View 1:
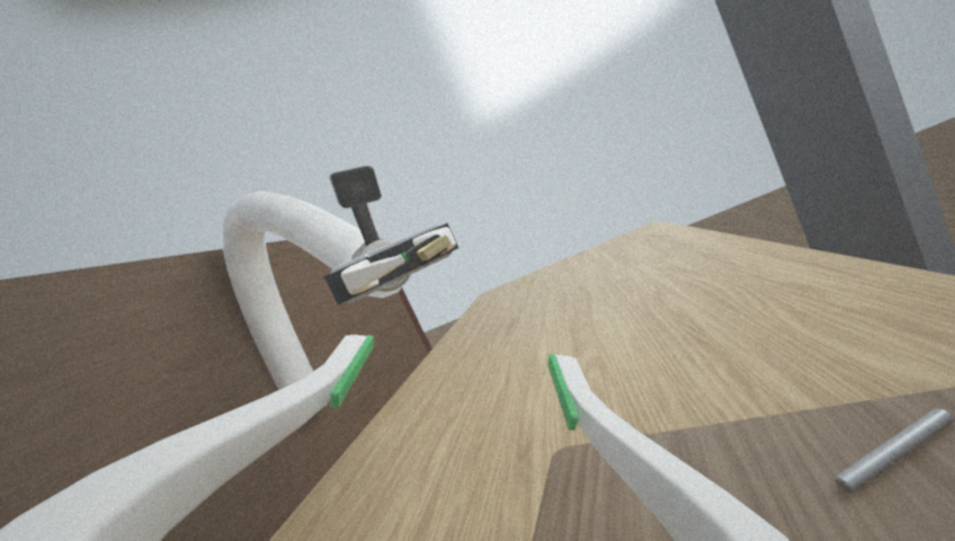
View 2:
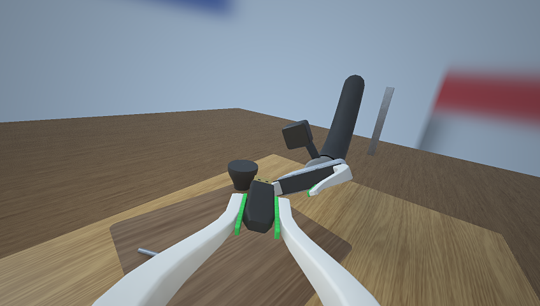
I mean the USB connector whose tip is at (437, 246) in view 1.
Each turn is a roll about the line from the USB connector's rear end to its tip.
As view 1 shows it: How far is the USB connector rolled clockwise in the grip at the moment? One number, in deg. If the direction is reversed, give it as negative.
-9
